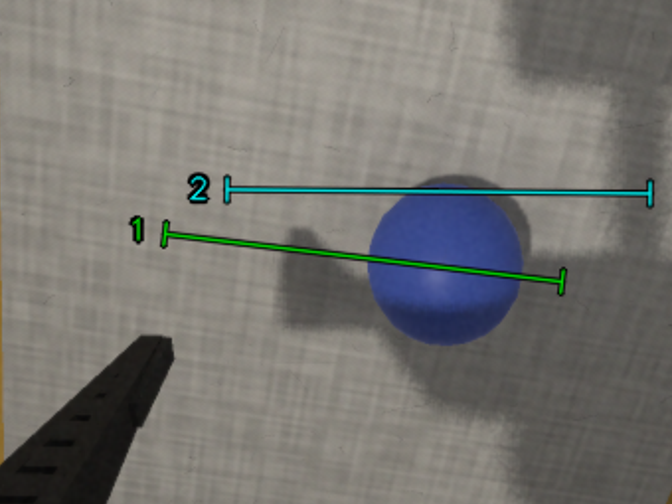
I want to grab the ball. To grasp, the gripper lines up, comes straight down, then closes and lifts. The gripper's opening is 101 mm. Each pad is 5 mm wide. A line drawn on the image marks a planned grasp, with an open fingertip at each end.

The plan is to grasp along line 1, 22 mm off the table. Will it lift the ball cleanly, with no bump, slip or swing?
Yes.
